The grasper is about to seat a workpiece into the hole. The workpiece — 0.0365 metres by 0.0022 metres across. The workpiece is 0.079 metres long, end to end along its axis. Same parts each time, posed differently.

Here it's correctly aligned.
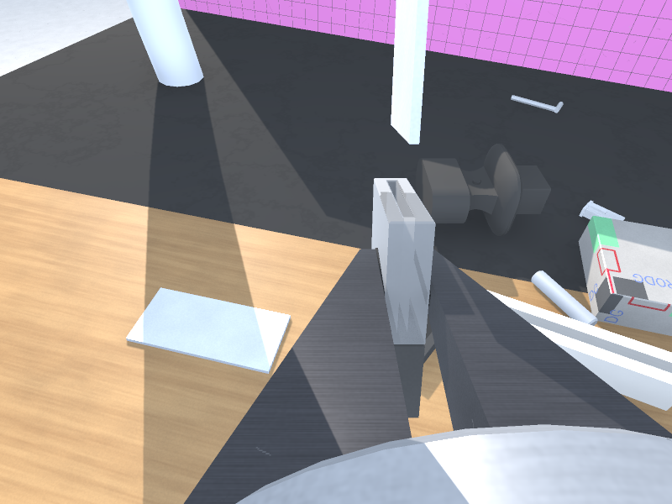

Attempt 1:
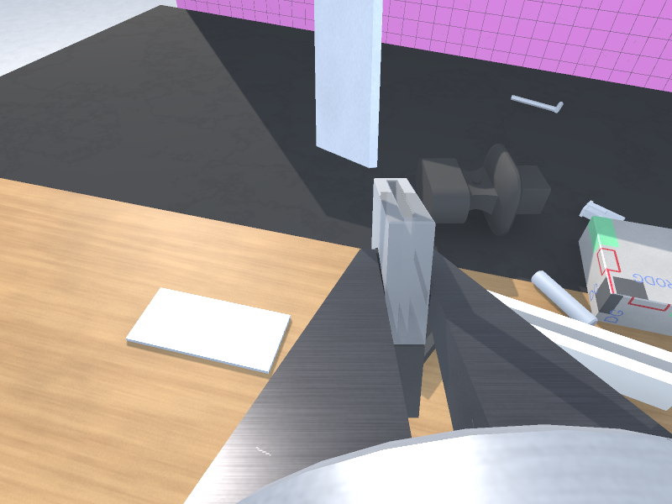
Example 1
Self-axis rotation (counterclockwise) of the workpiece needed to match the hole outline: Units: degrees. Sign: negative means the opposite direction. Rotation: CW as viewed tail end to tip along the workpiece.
-23

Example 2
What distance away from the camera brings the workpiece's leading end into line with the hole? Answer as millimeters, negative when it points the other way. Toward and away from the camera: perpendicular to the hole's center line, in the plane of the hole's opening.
-6.6

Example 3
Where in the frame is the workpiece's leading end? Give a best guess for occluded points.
(343, 155)

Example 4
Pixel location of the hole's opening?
(399, 196)

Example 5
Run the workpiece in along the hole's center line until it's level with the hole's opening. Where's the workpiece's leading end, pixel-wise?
(342, 189)

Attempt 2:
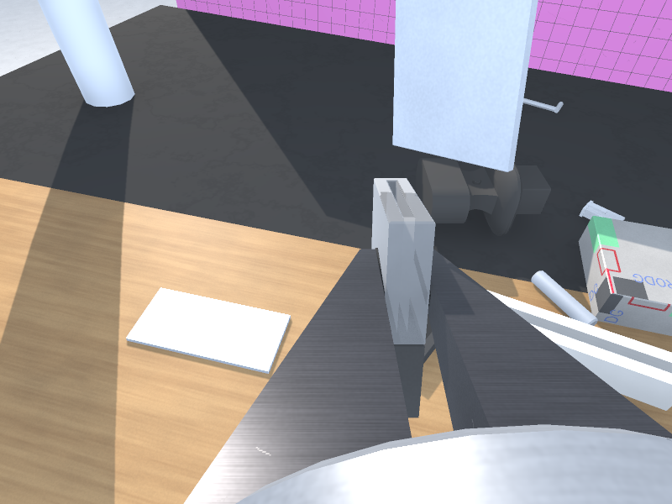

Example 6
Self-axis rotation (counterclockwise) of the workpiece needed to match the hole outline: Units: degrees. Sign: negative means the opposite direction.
-39

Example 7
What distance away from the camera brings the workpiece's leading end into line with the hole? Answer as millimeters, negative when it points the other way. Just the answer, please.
0.8

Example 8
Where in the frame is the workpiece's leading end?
(446, 156)

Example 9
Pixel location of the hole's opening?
(399, 196)

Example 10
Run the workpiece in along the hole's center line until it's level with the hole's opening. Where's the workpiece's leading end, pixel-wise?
(442, 199)
